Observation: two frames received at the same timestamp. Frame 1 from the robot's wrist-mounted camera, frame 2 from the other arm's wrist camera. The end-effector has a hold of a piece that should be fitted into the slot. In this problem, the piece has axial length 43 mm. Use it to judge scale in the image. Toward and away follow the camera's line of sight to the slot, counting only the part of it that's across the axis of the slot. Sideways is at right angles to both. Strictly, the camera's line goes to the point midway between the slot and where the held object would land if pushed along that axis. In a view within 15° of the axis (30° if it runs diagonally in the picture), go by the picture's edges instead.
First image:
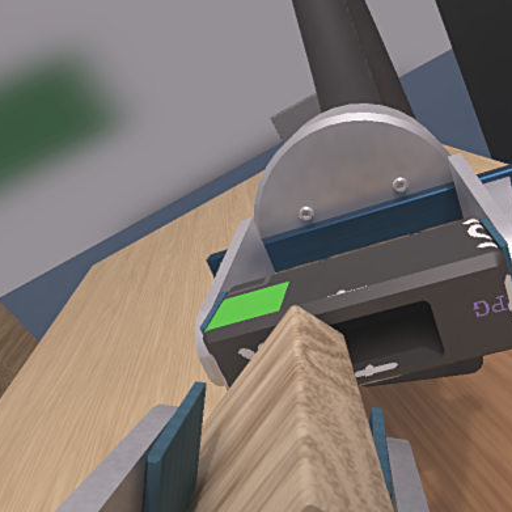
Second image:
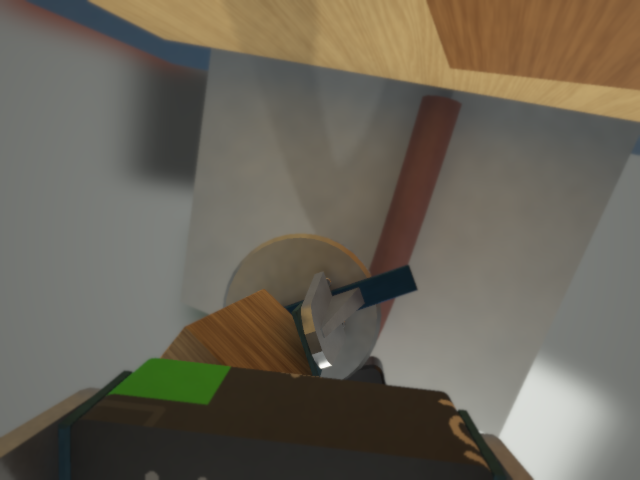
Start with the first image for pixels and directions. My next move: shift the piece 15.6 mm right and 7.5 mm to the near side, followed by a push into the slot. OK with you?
Not yet. Tilt the piece's tail end 9° left and 8° to the far side, pivoting on its leading end. Roll it 34° clockwise, as seen from its tail end. Then make that move, and guide it straight in.

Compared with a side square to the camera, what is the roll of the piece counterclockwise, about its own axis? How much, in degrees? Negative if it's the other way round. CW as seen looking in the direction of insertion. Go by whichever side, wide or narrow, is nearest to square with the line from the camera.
-33

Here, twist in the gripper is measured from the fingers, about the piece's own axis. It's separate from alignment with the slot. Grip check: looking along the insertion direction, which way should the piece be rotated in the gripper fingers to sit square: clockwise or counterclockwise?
Counterclockwise

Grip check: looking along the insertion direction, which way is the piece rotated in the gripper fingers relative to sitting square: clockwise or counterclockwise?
Clockwise
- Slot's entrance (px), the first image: (356, 348)
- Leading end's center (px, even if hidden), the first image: (270, 384)
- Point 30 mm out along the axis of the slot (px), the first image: (352, 488)
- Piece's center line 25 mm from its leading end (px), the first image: (266, 491)
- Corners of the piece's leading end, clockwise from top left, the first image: (294, 305), (342, 336), (249, 458), (198, 432)
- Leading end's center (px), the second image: (218, 392)
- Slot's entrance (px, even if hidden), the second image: (289, 413)
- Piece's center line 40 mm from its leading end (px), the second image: (282, 333)
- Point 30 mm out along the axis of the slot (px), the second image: (303, 348)
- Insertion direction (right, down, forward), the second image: [-0.02, 0.15, -0.99]
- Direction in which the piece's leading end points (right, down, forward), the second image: [-0.23, 0.07, -0.97]
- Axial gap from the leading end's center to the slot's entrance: 5.1 mm
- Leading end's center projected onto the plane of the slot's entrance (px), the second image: (209, 406)
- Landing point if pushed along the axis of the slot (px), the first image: (275, 366)
